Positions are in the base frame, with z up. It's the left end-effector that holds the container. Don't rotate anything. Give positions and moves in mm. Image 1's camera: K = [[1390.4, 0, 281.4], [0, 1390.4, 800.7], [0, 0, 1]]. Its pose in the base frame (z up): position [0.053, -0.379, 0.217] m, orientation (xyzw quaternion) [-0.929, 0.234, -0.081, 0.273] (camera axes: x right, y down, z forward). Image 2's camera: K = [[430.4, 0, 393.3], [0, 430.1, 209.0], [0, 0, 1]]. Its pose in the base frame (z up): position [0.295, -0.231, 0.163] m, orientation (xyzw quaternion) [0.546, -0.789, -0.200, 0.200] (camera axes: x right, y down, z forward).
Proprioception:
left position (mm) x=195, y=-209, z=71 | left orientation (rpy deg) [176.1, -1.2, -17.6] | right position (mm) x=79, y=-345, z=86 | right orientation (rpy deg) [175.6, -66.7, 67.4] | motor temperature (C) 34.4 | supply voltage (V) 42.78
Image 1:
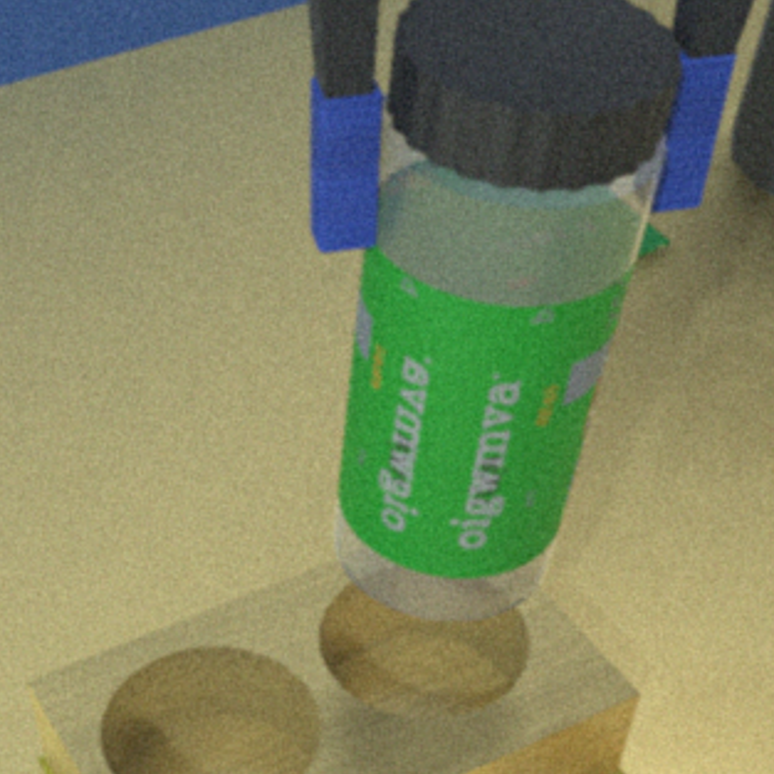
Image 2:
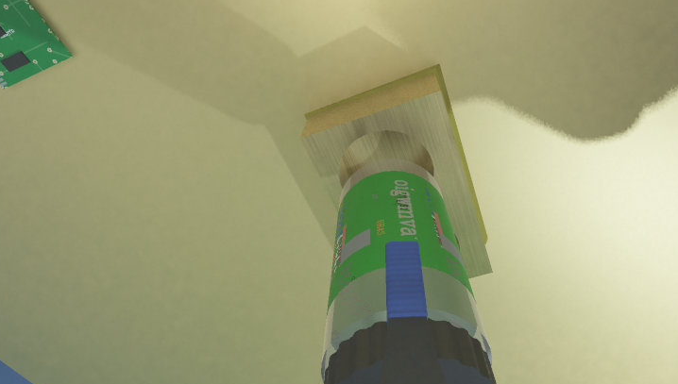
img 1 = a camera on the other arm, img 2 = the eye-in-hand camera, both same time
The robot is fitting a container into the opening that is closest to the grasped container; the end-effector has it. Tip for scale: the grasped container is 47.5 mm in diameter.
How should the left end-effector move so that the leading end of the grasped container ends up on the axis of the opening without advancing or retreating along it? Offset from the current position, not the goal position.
x=-1, y=2, z=0

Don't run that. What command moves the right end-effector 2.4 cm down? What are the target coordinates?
x=79, y=-345, z=62
